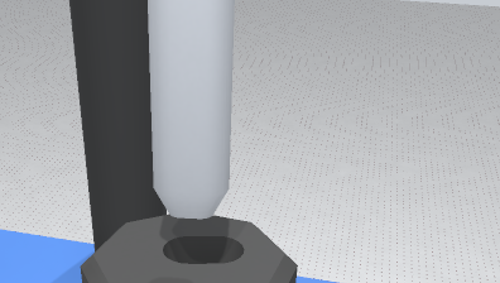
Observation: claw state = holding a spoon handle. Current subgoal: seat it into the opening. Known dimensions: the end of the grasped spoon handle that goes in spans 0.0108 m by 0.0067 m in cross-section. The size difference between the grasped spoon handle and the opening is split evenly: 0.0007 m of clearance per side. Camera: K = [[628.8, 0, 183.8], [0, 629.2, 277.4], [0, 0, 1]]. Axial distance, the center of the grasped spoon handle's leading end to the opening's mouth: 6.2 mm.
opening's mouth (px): [203, 249]
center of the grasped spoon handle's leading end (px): [191, 213]
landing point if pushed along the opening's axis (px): [191, 249]
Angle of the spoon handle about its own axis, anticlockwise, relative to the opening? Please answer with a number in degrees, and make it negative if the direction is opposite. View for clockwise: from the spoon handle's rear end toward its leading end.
-8
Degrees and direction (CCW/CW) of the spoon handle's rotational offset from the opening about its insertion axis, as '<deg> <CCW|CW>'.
8 CW
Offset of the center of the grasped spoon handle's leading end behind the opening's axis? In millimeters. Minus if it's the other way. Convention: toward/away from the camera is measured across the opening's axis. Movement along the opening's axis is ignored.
0
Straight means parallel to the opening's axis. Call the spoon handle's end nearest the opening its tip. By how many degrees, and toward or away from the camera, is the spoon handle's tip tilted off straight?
4 degrees, toward the camera.
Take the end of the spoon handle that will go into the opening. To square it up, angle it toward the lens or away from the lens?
Away from the lens
